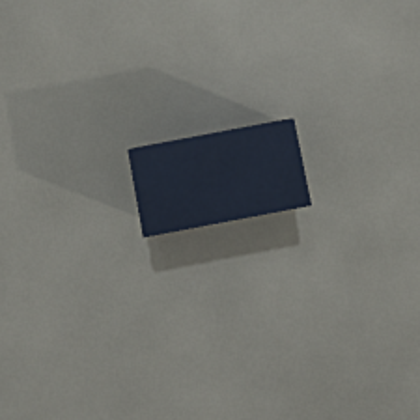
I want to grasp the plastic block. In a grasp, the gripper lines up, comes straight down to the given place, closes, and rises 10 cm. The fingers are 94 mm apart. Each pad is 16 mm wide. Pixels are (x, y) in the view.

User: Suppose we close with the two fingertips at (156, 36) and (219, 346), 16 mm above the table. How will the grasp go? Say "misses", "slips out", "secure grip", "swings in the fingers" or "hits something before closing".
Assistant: secure grip
